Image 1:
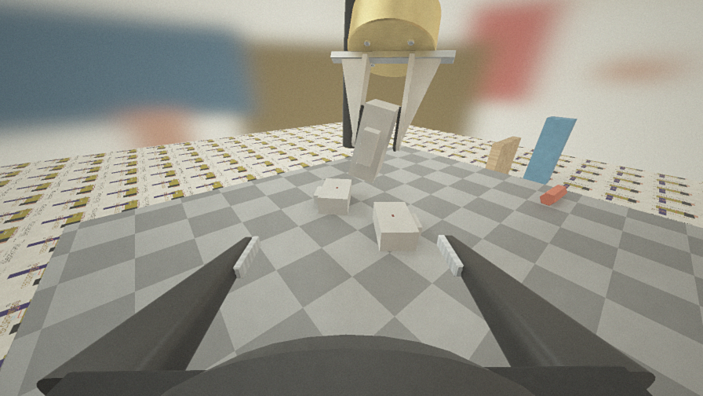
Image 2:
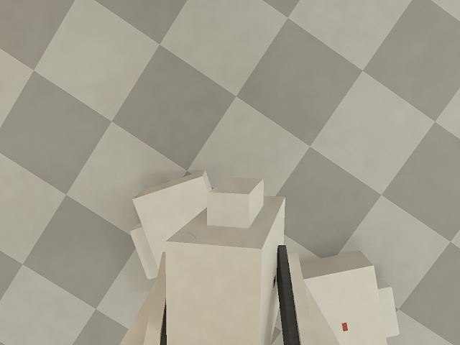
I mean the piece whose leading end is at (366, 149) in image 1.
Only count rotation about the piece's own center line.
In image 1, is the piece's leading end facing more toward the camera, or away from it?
toward
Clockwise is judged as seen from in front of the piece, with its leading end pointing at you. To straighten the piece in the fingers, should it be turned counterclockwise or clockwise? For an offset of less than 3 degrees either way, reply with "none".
counterclockwise
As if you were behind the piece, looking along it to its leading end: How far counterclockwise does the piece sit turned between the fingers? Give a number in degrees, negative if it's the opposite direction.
12
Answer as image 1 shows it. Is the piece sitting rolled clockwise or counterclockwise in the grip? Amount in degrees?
12 degrees clockwise
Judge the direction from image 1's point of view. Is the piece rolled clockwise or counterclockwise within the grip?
clockwise
